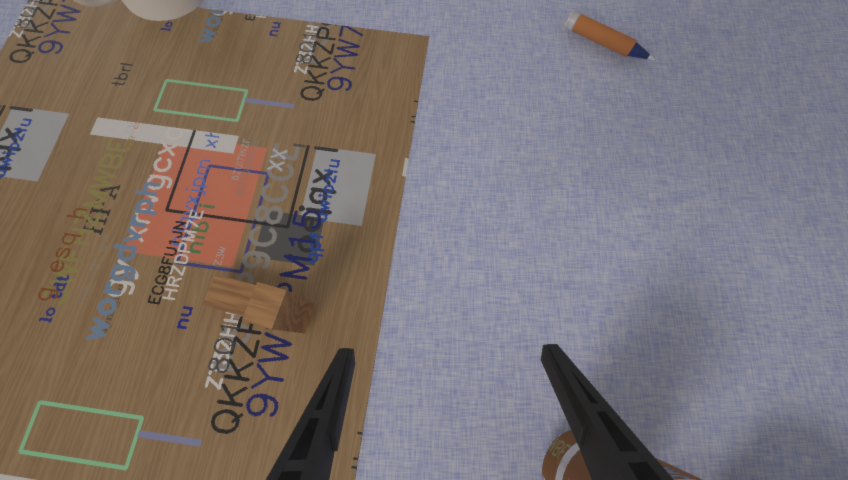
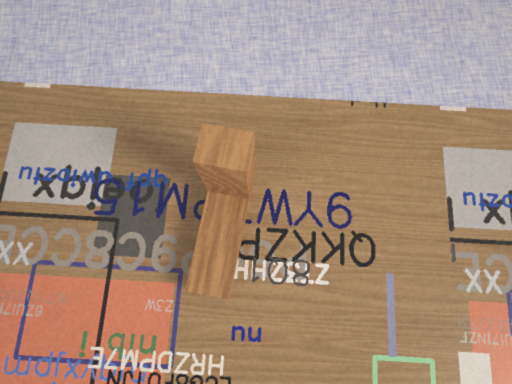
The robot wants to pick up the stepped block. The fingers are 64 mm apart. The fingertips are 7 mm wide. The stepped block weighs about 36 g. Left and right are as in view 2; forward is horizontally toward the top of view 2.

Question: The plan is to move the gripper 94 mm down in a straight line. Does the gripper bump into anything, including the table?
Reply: No
